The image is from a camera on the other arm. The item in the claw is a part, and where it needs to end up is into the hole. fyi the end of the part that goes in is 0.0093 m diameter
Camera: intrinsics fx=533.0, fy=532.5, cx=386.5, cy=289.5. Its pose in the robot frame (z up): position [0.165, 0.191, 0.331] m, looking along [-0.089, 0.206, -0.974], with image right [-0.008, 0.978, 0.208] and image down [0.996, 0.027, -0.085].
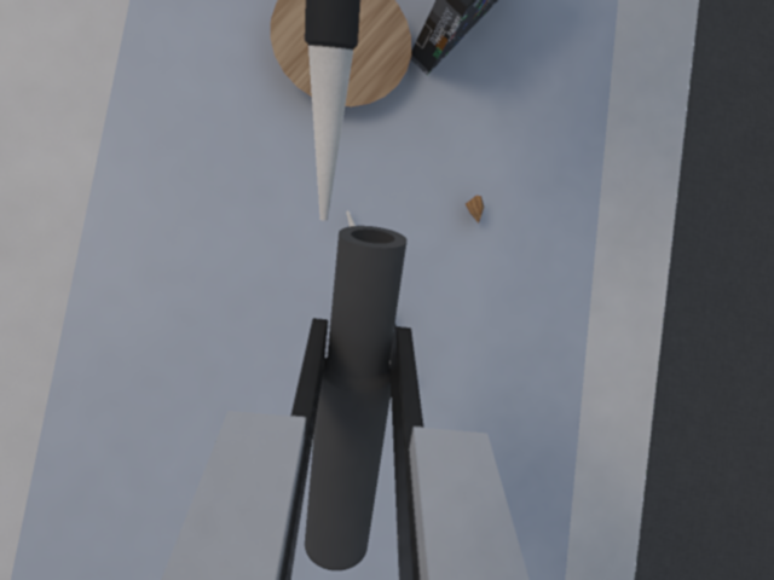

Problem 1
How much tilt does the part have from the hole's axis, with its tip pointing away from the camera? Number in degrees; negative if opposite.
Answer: -1

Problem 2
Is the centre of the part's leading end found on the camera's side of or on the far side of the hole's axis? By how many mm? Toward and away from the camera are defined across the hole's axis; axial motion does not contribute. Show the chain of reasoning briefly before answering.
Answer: Tip at (323, 219), hole at (373, 236)
Gap along the axis ≈ 6.3 mm
Pushed straight in, it lands at (321, 245)
Its miss has a component of 14.2 px towards the camera
Scale that way ≈ 1.26 px/mm
Offset = 14.2 / 1.26 = 11.3 mm
So: Camera's side, 11.3 mm

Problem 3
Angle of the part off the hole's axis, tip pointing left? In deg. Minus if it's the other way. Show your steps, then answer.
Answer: Tip at (323, 219)
30 mm back along its center line: (329, 82)
If it were straight, that would be at (334, 83)
The difference has a component of 5.4 px left
At about 4.74 px/mm, that's 5.4 / 4.74 = 1.1 mm
Its back end leans asin(1.1 / 30) = 2° that way, so its tip points right
So: -2

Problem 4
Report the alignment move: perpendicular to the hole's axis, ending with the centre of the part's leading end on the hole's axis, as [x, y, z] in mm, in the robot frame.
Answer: [-4.4, 13.9, -8.3]

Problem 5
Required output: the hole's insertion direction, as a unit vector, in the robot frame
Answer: [0.87, -0.02, -0.49]

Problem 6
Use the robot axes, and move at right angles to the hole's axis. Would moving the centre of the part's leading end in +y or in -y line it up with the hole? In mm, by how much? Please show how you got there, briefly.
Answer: Move right ≈ 12.4 mm, along [0.08, 0.99, 0.12]
Move away from the camera ≈ 11.3 mm, along [-0.48, 0.14, -0.87]
y: 12.4 × 0.99 + 11.3 × 0.14 = 13.9 mm
So: +y, 13.9 mm

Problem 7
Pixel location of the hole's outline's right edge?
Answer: (395, 238)

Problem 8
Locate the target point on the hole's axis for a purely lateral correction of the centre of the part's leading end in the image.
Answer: (375, 212)
